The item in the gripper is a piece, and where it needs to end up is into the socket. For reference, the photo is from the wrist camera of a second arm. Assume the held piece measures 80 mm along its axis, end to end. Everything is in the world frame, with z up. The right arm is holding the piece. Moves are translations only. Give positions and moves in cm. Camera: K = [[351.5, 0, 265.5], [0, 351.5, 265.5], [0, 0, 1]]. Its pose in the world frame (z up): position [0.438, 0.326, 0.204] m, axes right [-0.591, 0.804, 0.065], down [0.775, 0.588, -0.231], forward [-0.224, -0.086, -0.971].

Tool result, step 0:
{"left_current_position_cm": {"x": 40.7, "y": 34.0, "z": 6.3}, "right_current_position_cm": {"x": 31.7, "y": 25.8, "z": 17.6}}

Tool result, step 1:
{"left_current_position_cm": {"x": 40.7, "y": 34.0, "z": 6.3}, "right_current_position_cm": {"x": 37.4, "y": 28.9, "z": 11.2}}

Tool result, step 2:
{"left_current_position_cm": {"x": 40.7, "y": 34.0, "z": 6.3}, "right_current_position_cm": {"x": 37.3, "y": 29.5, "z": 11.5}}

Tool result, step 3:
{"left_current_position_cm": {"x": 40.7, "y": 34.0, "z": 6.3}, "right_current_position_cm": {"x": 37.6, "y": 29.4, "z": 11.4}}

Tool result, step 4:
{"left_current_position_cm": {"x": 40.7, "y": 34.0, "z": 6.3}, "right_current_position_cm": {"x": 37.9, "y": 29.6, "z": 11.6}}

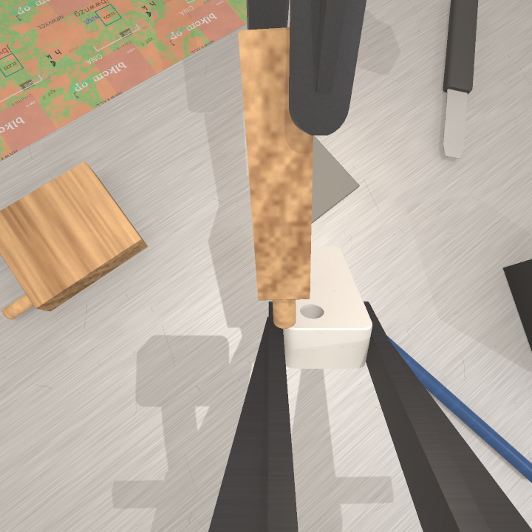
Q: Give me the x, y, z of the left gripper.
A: {"x": 40.7, "y": 34.0, "z": 6.3}
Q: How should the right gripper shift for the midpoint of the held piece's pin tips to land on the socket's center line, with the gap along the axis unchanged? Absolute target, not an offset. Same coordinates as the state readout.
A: {"x": 37.0, "y": 30.1, "z": 11.2}
